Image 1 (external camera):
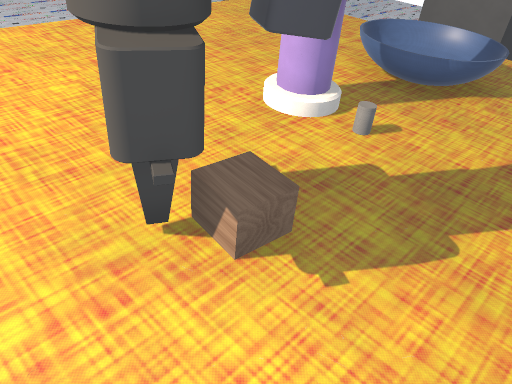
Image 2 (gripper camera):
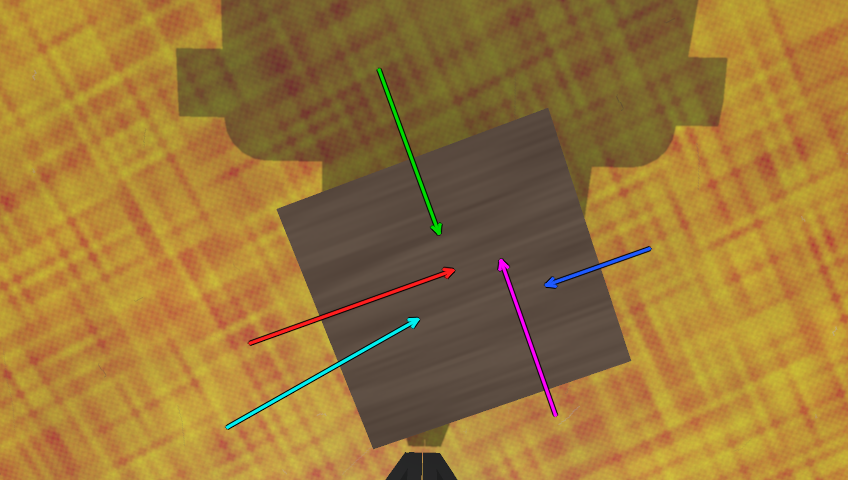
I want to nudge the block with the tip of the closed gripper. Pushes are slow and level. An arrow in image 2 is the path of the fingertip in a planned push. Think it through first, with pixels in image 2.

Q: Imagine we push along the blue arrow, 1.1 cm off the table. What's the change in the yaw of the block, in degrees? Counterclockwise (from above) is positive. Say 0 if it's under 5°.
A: Center of mass: (451, 267)
Path: (649, 248) to (546, 285)
Looking along the push, its line passes 1.4 cm left of the center of mass.
Pushing on the left turns it clockwise.
Answer: -22
